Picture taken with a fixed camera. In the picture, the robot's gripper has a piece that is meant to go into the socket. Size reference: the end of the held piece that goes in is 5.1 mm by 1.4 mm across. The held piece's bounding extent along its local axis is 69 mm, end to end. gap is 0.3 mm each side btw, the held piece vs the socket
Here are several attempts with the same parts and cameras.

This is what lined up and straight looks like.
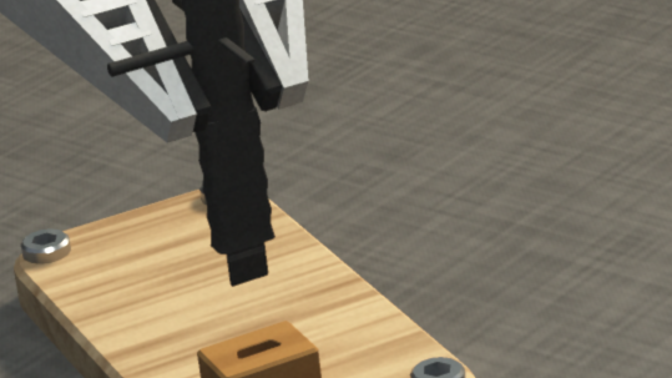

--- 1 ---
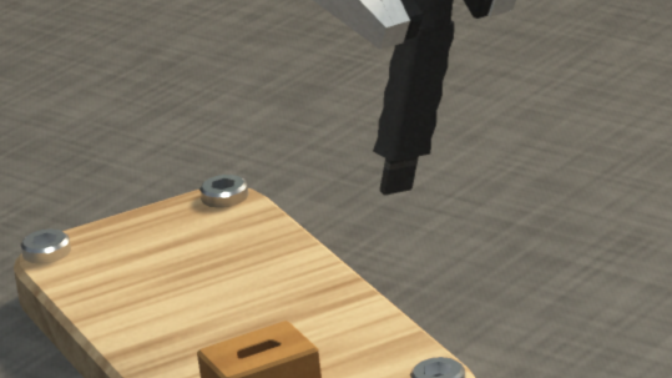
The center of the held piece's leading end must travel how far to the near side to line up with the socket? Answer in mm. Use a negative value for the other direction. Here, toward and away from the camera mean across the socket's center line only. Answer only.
10
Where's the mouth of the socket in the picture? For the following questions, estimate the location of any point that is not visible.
(257, 348)
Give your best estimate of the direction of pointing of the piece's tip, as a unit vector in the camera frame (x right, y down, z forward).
[-0.18, 0.91, 0.38]
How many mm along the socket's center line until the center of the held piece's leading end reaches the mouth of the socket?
14 mm

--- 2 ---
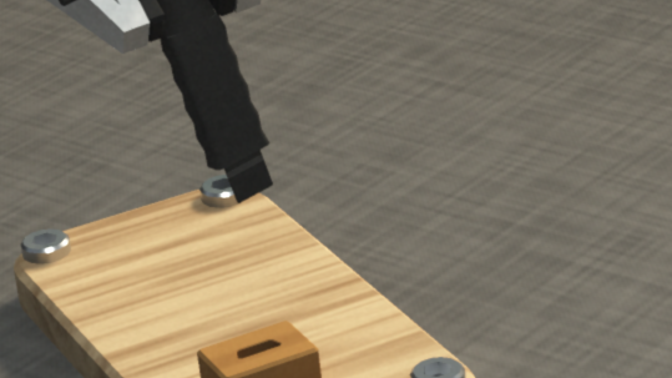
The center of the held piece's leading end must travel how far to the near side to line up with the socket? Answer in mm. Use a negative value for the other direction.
-1
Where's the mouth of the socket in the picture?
(257, 348)
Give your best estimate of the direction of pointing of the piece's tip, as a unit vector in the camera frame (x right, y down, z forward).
[0.32, 0.87, 0.38]
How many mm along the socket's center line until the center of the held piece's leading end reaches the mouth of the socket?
22 mm

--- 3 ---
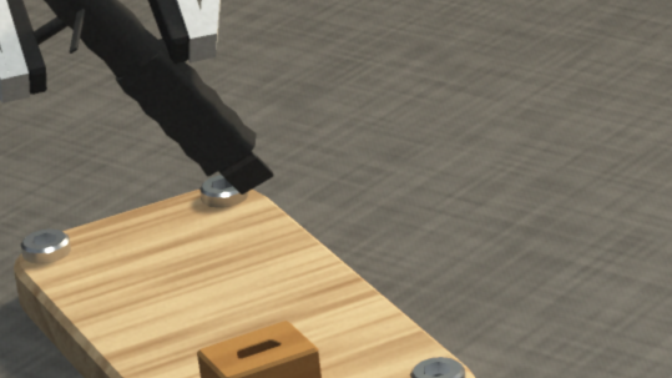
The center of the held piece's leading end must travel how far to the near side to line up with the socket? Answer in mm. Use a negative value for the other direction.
3
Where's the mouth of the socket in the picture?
(257, 348)
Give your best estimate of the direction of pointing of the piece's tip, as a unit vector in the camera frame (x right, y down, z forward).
[0.60, 0.63, 0.50]
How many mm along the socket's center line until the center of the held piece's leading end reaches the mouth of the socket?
21 mm
